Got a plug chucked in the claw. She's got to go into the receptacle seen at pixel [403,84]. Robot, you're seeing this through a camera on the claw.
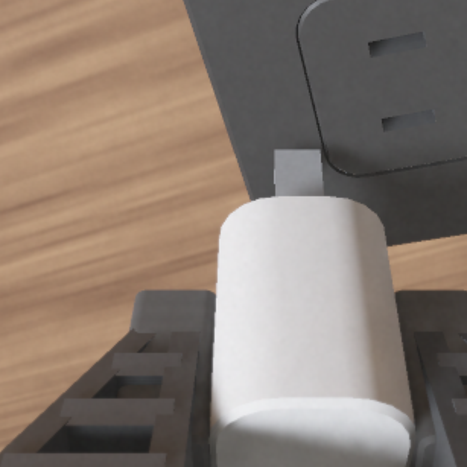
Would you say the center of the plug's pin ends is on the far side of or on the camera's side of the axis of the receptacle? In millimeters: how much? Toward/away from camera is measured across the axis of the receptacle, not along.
Far side, 13.8 mm

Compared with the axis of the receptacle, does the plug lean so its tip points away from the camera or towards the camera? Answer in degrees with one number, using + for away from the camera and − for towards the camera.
0

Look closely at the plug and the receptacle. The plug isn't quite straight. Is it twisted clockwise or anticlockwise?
clockwise

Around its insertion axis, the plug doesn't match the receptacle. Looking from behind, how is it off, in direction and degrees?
Clockwise by 13°

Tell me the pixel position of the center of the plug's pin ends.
(295, 186)

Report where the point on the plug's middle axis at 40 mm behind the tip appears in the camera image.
(308, 439)

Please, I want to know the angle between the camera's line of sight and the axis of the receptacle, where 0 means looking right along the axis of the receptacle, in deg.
37°

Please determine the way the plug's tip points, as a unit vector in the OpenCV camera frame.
[0.00, -0.66, 0.75]

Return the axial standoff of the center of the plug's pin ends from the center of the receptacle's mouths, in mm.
2.3 mm

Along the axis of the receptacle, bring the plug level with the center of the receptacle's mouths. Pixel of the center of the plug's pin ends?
(295, 175)
